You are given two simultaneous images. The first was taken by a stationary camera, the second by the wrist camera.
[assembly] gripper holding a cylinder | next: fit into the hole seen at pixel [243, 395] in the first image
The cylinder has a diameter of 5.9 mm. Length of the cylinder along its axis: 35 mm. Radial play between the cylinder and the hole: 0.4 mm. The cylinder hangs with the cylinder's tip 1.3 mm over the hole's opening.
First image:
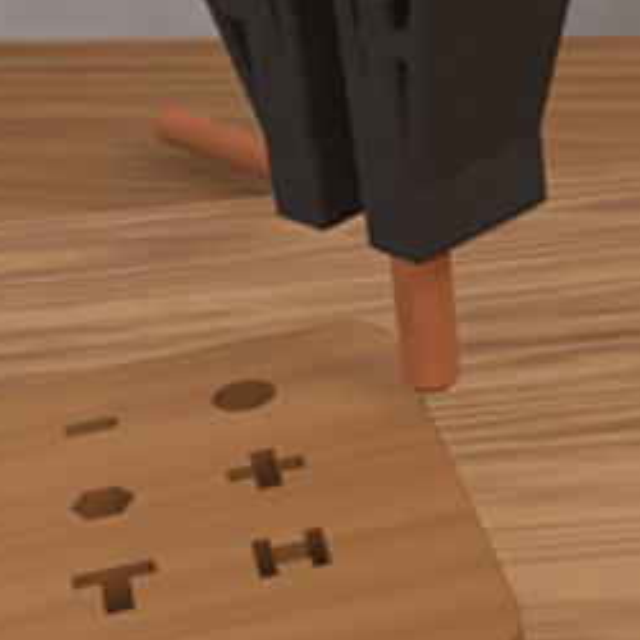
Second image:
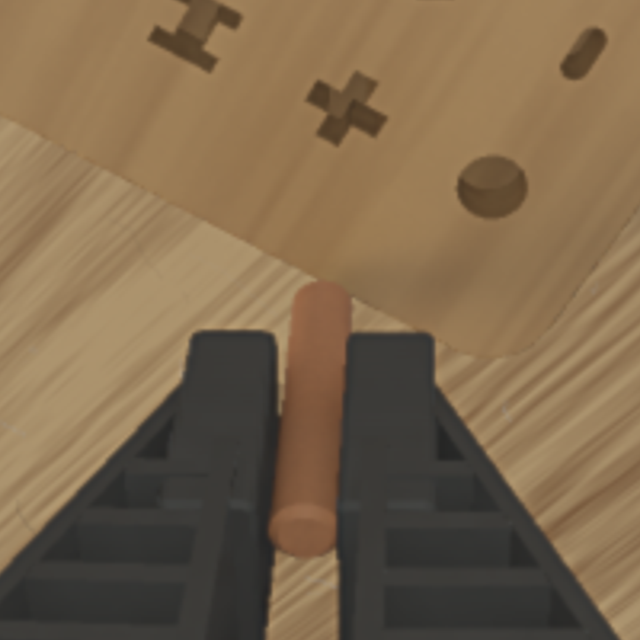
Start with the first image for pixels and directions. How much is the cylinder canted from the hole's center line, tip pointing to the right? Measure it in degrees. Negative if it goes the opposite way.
-2
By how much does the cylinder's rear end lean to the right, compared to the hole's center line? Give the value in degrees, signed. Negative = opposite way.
2
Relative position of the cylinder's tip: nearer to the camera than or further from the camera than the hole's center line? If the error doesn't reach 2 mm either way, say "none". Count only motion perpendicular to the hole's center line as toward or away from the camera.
Nearer
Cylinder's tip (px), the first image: (432, 383)
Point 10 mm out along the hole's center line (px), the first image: (227, 308)
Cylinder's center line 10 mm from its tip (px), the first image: (423, 292)
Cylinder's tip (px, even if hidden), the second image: (322, 301)
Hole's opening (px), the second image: (492, 187)
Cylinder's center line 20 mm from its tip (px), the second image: (313, 424)
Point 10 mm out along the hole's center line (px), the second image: (497, 237)
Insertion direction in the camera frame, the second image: [0.08, -0.45, 0.89]
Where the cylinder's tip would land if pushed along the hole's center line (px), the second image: (323, 295)
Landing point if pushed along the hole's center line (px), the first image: (433, 394)
